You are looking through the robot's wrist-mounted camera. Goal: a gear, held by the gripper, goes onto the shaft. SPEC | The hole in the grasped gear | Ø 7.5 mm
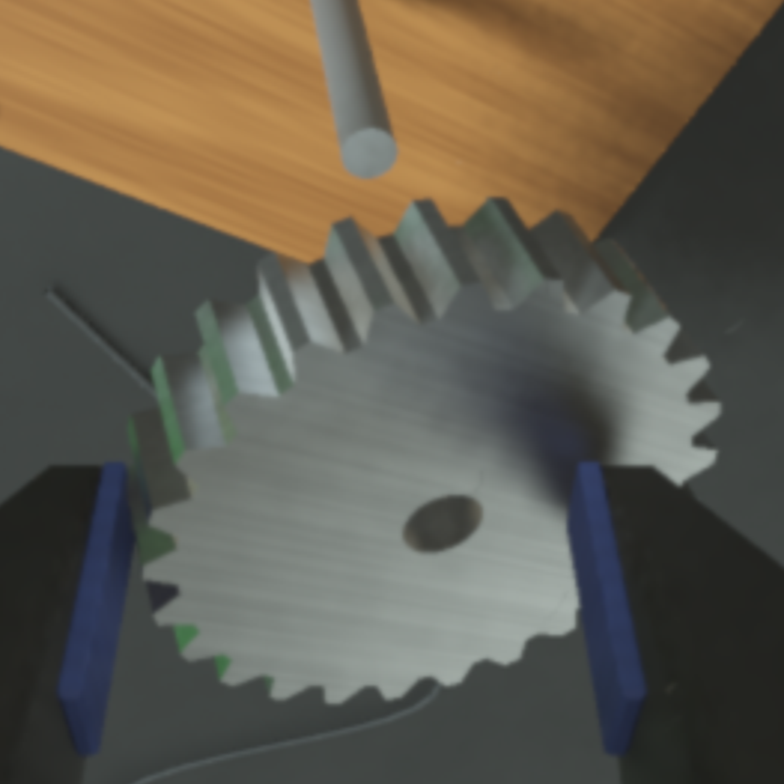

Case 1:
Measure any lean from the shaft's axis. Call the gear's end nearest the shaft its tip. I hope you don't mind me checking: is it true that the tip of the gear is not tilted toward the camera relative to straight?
No
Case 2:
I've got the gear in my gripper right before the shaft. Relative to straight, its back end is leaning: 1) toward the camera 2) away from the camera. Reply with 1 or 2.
2
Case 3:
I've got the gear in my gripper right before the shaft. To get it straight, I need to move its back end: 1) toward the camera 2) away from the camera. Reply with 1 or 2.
1
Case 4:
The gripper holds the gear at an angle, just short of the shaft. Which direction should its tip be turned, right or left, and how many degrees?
Right, 9.4 degrees
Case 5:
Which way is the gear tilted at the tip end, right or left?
Left
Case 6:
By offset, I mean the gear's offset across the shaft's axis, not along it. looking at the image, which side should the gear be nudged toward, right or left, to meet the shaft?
right
